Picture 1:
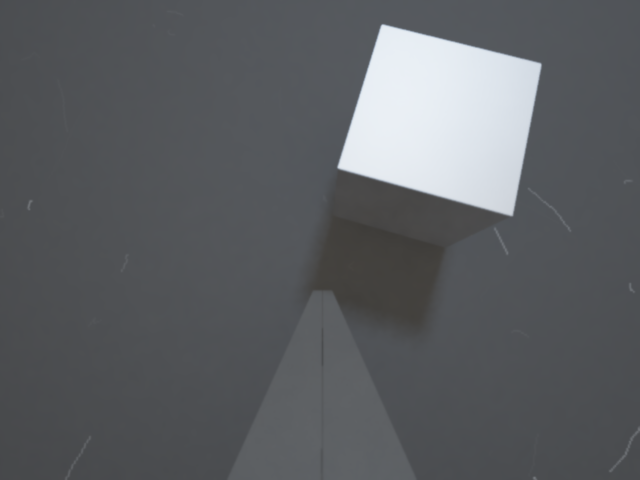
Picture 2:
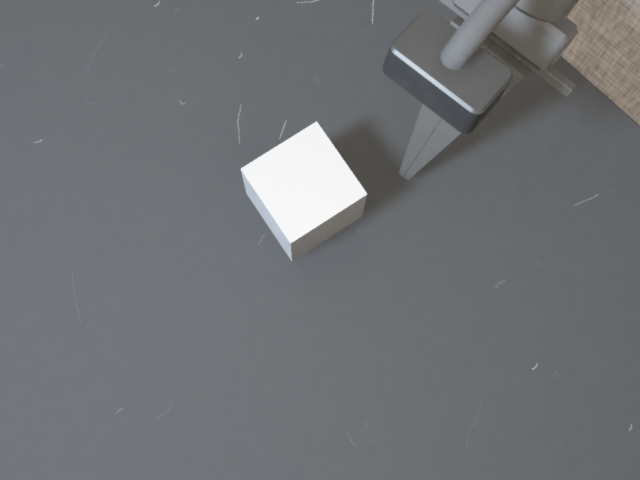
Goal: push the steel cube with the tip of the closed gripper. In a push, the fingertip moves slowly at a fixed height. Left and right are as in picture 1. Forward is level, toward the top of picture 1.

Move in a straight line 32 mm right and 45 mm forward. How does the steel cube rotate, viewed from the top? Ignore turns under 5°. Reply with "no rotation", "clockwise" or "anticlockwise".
no rotation
